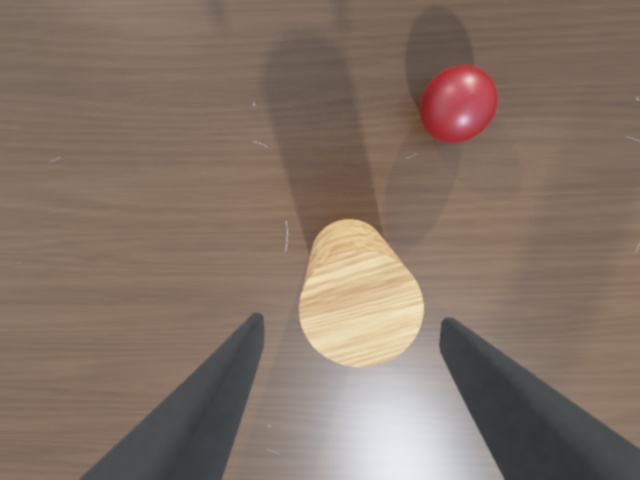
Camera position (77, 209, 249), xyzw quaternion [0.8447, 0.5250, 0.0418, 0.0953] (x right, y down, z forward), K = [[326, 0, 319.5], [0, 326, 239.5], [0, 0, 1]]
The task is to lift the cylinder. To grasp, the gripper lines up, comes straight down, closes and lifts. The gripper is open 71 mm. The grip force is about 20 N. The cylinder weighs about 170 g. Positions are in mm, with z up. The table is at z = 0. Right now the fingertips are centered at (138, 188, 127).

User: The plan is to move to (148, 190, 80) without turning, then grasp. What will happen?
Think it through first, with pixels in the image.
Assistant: Open fingertips: (292, 304) and (421, 307)
Their height above the table: 80 mm
Way in: clear.
The fingers overlap it by 22 mm from their tips.
Width at the pads: 58 mm
Once gripped, the pads press on it head-on.
Weight: about 170 g
Center of mass: (353, 277), 6 mm horizontally from the middle of where it's gripped
The pads can hold that.
Answer: It's held firmly, and lifts cleanly.

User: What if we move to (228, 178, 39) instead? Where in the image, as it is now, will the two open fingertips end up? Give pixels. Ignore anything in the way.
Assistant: (334, 382) and (433, 385)

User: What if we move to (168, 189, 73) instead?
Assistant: (306, 328) and (429, 331)

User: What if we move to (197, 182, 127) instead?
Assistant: (314, 446) and (477, 451)

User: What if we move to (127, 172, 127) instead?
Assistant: (215, 323) and (390, 327)

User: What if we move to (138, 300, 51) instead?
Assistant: (453, 194) and (575, 196)

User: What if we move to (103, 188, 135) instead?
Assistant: (214, 261) and (410, 265)

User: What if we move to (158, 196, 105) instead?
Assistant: (305, 337) and (455, 341)

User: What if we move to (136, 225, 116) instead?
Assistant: (342, 280) and (511, 283)
